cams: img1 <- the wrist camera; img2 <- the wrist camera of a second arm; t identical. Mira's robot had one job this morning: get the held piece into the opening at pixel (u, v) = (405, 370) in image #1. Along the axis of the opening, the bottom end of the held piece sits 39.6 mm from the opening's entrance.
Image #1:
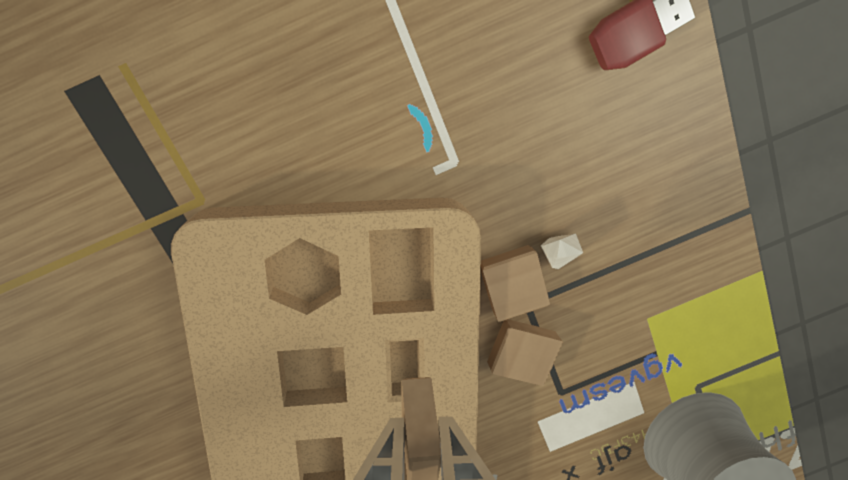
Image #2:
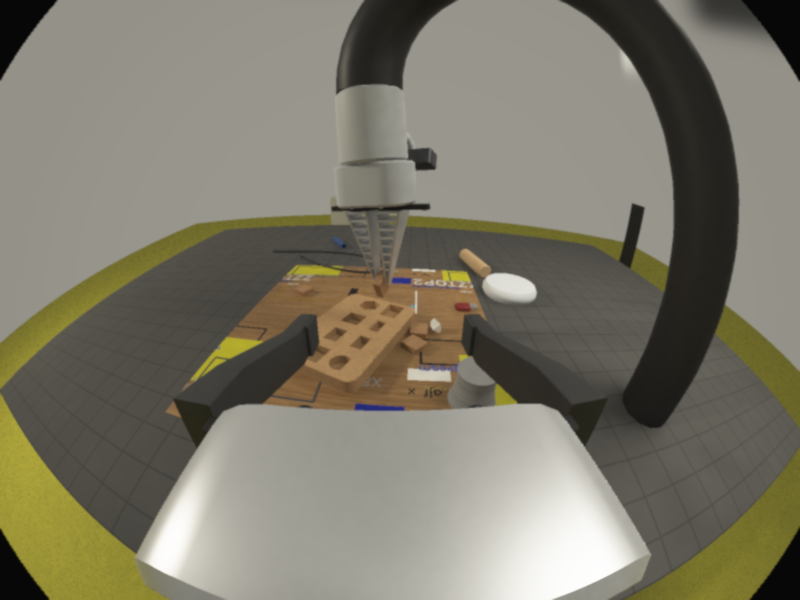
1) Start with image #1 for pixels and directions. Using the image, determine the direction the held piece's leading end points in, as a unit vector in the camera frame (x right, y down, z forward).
[-0.10, -0.72, 0.68]

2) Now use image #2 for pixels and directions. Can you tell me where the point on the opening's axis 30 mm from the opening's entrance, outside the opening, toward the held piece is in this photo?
(377, 303)

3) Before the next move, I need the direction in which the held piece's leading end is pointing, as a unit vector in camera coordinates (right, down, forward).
[0.17, 0.59, 0.79]

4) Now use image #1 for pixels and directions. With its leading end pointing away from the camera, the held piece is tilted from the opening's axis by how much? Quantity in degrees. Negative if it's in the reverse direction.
-27.4

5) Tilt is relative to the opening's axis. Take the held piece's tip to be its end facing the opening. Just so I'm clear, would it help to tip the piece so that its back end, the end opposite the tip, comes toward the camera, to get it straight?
Yes

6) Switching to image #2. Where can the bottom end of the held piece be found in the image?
(384, 290)

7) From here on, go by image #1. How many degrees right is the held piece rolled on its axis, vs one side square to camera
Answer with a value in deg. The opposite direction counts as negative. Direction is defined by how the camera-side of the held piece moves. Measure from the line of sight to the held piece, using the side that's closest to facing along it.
4.3

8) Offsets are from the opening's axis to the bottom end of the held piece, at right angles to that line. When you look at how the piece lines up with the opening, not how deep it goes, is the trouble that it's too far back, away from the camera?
No

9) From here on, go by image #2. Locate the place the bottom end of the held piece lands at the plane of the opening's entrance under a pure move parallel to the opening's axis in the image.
(384, 319)

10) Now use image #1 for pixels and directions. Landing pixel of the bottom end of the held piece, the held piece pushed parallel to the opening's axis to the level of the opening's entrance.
(405, 332)

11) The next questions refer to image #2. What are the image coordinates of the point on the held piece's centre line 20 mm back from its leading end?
(380, 280)

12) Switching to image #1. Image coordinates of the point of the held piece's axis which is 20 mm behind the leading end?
(422, 460)

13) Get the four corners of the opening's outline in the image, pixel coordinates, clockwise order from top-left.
(389, 344), (419, 342), (420, 396), (392, 398)

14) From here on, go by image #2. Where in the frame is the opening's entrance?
(377, 325)

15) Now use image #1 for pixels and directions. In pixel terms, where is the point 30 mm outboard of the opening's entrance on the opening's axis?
(412, 420)

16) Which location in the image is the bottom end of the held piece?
(415, 394)
